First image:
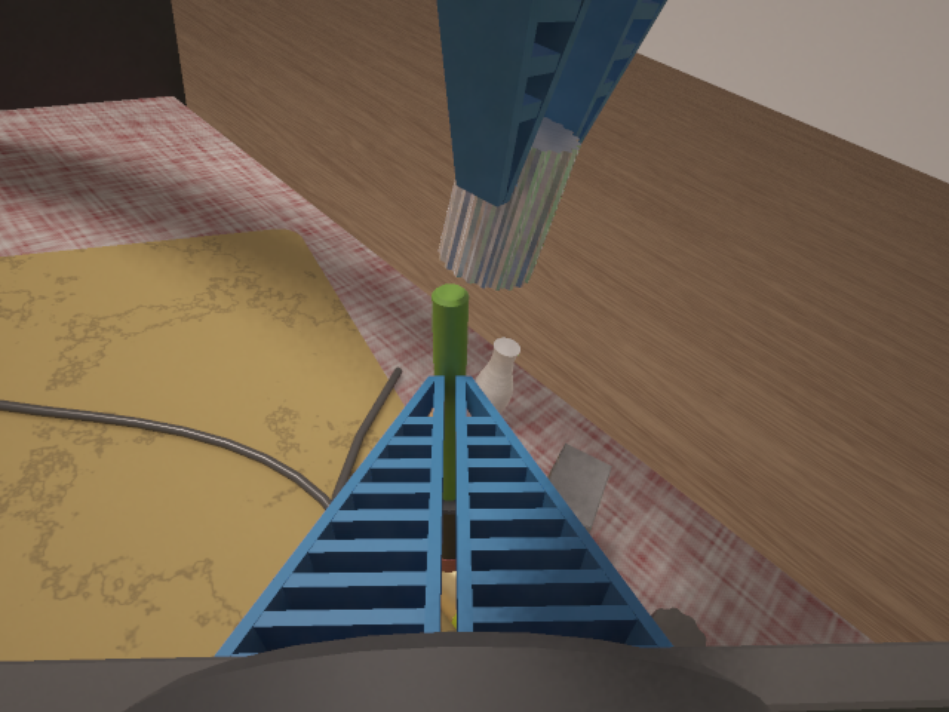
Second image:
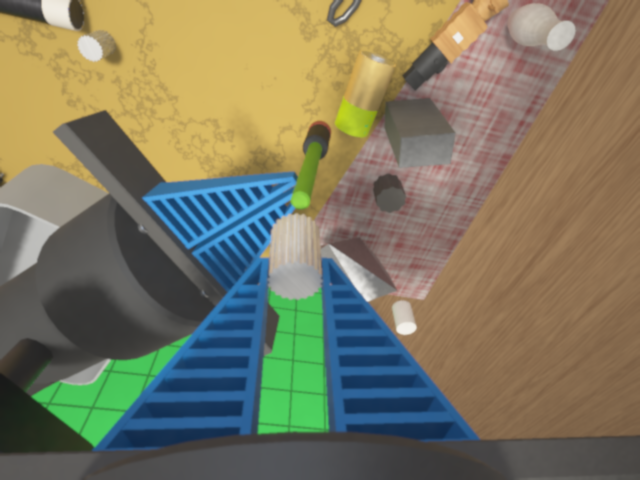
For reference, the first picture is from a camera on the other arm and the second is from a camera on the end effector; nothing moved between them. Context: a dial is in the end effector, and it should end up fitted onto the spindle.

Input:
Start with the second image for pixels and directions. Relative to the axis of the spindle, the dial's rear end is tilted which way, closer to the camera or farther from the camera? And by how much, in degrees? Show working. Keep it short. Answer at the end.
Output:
Leading end at (295, 232)
20 mm back along its center line: (295, 281)
If it were straight, that would be at (285, 270)
The difference has a component of 8.7 px farther from the camera
At about 3.11 px/mm, that's 8.7 / 3.11 = 2.8 mm
Its rear end leans asin(2.8 / 20) = 8° that way, so its leading end points closer to the camera
Answer: 8 deg farther
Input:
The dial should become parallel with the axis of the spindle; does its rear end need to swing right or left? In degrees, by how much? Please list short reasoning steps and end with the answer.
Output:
Leading end at (295, 232)
20 mm back along its center line: (295, 281)
If it were straight, that would be at (285, 270)
The difference has a component of 12.1 px right
At about 3.89 px/mm, that's 12.1 / 3.89 = 3.1 mm
Its rear end leans asin(3.1 / 20) = 9° that way, so its leading end points left
Answer: 9 deg left
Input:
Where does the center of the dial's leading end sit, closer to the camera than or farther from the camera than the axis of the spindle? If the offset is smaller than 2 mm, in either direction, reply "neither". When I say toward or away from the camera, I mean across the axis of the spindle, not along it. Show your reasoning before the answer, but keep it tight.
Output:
The second image: leading end at (295, 232), spindle at (300, 201)
The first image: leading end at (485, 261), spindle at (450, 292)
Let g be the gap along the axis, d the offset away from the second image's camera, and s the offset to the right in the second image
s ≈ 1.2 mm
In the second image it looks 9.3 mm out along the axis: 0.43 g + 0.9 d - 0.01 s = 9.3
In the first image it looks 4.6 mm out along the axis: 0.81 g - 0.42 d + 0.4 s = 4.6
Solving: g = 8.4 mm, d = 6.3 mm
Answer: Farther
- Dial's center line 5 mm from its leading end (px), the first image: (494, 232)
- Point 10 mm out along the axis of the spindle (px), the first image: (450, 238)
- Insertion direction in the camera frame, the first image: [-0.04, 0.74, 0.67]
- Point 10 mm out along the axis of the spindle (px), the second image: (295, 216)
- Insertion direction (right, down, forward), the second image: [0.07, -0.51, 0.86]
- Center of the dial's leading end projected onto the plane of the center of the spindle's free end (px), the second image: (299, 219)
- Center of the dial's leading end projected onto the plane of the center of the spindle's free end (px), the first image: (483, 306)
